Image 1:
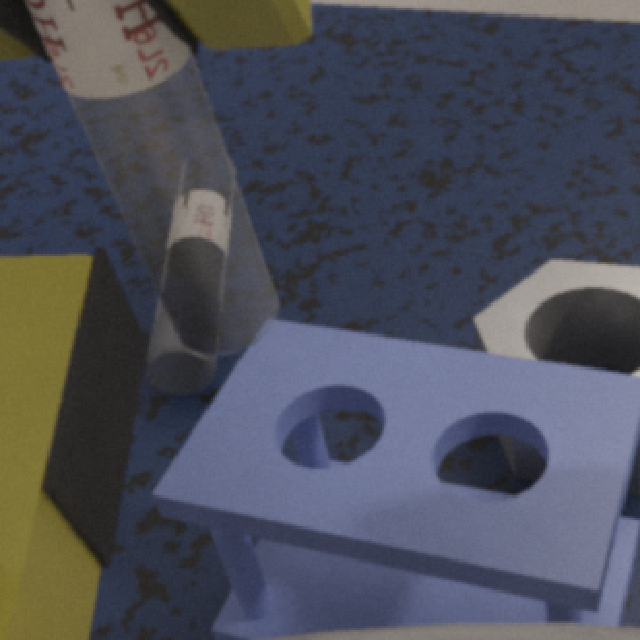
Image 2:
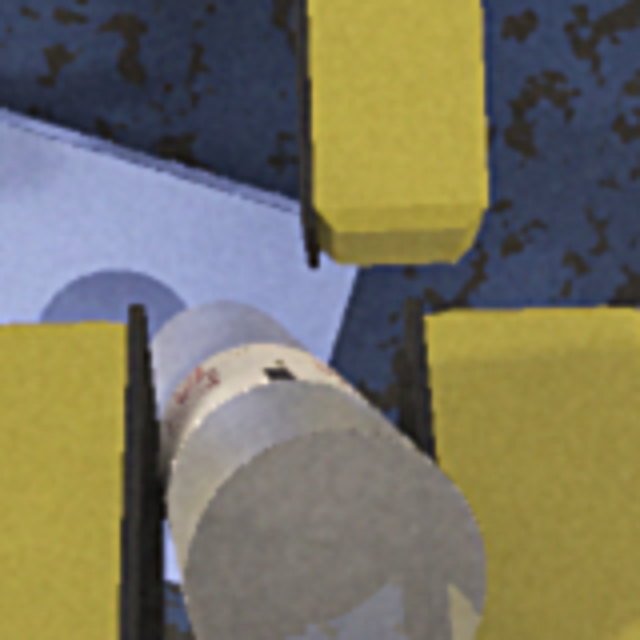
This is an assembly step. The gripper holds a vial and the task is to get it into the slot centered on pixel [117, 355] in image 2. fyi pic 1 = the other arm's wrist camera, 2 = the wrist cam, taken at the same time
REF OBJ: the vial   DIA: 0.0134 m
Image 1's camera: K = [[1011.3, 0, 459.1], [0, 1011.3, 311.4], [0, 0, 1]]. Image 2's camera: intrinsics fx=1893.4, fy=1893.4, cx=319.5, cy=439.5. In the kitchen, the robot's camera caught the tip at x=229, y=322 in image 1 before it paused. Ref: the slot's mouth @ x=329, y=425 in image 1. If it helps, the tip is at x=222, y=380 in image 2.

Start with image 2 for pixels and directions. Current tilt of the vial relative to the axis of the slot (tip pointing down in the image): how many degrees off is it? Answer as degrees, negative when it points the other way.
1
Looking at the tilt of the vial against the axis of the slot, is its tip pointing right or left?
left
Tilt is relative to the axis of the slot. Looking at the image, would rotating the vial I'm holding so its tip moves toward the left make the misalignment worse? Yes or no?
Yes
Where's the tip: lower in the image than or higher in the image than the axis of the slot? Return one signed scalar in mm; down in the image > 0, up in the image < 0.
-0.5
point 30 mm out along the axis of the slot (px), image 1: x=289, y=259
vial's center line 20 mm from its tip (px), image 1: x=179, y=196
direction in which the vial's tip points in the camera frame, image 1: [0.14, 0.73, 0.67]
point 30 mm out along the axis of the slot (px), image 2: x=100, y=405
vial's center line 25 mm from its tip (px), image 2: x=246, y=423
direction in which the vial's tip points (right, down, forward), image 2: [-0.12, -0.15, 0.98]
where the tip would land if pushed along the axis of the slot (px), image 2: x=219, y=348
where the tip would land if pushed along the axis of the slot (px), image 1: x=263, y=431
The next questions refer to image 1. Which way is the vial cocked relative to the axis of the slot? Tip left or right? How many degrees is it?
4° right
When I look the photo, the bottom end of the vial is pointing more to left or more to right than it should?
right
